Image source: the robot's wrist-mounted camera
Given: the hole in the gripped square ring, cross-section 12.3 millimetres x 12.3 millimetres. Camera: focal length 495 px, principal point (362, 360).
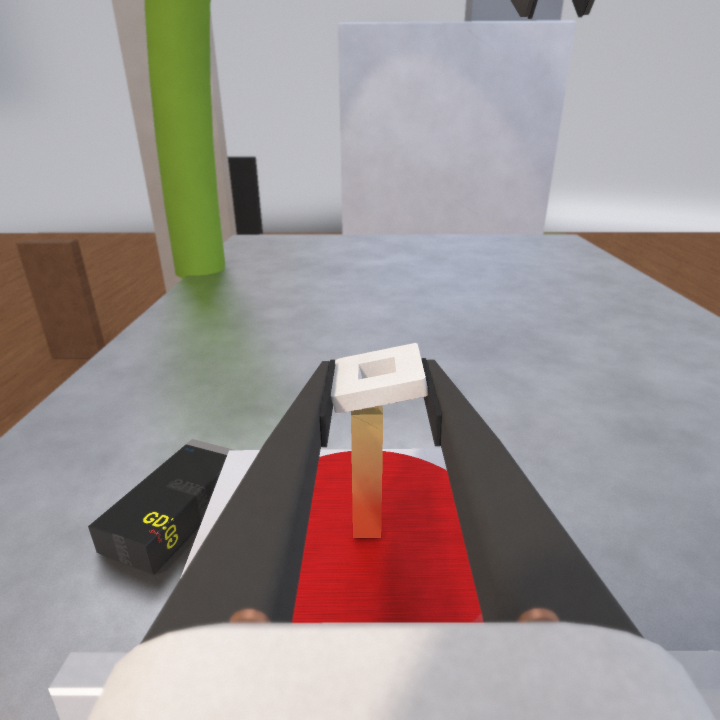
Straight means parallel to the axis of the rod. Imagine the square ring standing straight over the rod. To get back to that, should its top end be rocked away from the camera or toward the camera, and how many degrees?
Toward the camera, 3 degrees.
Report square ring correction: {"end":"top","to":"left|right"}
{"end":"top","to":"right"}
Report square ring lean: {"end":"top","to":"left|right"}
{"end":"top","to":"left"}
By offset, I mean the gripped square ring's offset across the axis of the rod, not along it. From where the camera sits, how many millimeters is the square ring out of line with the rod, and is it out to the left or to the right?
4.6 mm, to the right
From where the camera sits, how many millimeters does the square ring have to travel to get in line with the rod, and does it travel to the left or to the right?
4.6 mm, to the left
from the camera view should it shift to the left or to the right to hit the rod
to the left
